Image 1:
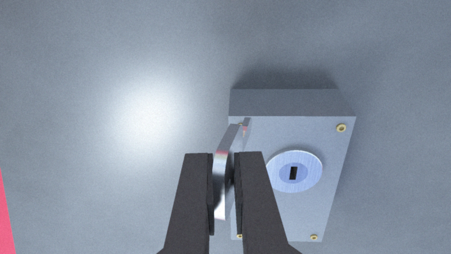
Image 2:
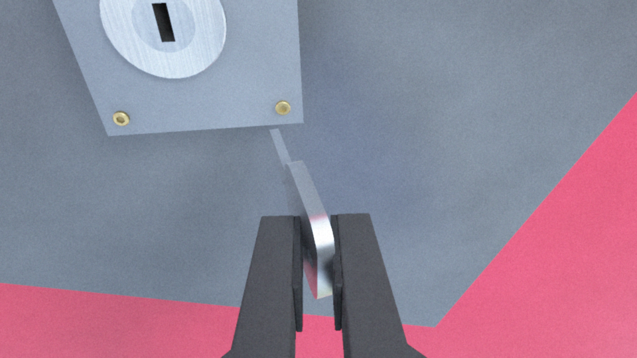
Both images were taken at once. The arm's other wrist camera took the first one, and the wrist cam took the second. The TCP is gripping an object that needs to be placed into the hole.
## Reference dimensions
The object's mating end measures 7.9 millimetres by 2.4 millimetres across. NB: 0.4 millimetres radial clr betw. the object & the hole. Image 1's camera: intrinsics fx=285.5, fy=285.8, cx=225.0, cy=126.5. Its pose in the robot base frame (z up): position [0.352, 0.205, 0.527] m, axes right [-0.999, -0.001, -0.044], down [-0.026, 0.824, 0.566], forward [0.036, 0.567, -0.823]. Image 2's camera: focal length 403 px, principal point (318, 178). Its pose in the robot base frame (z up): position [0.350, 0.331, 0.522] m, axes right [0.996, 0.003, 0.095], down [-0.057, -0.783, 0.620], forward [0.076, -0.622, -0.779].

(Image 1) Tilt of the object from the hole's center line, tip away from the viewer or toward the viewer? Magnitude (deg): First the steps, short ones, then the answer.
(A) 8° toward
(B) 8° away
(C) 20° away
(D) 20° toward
Tip at (249, 121)
30 mm back along its center line: (232, 161)
If it were straight, that would be at (251, 170)
The difference has a component of 9.9 px toward the viewer
At about 2.28 px/mm, that's 9.9 / 2.28 = 4.3 mm
Its rear end leans asin(4.3 / 30) = 8° that way, so its tip points away from the viewer
So: B

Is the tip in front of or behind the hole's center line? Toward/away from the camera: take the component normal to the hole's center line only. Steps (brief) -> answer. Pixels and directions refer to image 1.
Image 1: tip at (249, 121), hole at (293, 173)
Image 2: tip at (272, 134), hole at (163, 22)
Let g be the gap along the axis, d the offset away from image 1's camera, and s the offset to the right in image 1
s ≈ -16.0 mm
In image 1 it looks -24.3 mm out along the axis: 0.7 g + 0.71 d + 0.06 s = -24.3
In image 2 it looks 7.6 mm out along the axis: 0.38 g - 0.55 d + 0.74 s = 7.6
Solving: g = 1.5 mm, d = -34.3 mm
So: in front

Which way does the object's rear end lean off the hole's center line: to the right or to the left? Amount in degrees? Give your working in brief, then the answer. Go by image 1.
Tip at (249, 121)
30 mm back along its center line: (232, 161)
If it were straight, that would be at (251, 170)
The difference has a component of 16.5 px to the left
At about 2.99 px/mm, that's 16.5 / 2.99 = 5.5 mm
Its rear end leans asin(5.5 / 30) = 11° that way, so its tip points to the right
So: left, 11°

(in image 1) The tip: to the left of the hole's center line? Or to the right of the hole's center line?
left
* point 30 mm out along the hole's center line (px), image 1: (304, 226)
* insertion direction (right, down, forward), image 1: [0.04, -0.57, 0.82]
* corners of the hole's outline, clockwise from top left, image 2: (151, 3), (166, 2), (175, 41), (161, 42)
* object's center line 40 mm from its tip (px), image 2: (314, 247)
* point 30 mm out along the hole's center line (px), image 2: (128, 78)
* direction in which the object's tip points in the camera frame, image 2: [-0.30, -0.67, 0.68]
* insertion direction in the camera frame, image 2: [-0.09, -0.62, 0.78]
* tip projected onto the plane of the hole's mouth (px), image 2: (272, 131)
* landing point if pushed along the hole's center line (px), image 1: (249, 119)

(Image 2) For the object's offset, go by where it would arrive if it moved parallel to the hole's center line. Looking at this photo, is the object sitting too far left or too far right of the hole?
It's sitting too far right.

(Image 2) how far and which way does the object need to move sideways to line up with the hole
31.1 mm left
